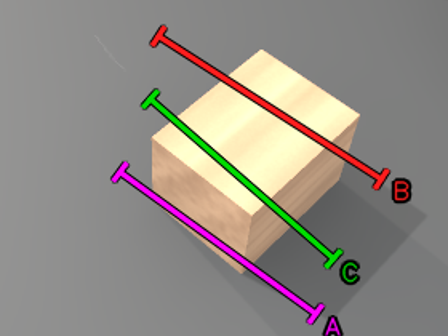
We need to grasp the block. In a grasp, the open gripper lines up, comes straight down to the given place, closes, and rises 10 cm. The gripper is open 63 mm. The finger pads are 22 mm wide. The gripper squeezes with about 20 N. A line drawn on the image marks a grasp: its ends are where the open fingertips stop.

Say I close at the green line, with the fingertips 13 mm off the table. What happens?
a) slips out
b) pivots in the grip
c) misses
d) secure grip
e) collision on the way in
d
